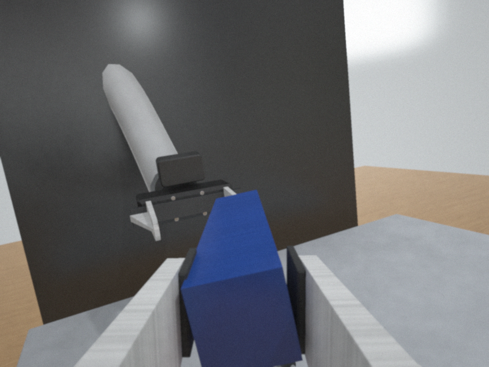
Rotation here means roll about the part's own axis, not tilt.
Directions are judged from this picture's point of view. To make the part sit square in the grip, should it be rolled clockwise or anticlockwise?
clockwise
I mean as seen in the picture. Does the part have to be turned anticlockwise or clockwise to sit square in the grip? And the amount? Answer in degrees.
clockwise, 12°
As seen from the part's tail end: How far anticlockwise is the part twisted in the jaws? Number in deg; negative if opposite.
+12
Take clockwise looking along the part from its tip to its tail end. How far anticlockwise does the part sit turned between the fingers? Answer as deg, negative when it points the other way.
-12
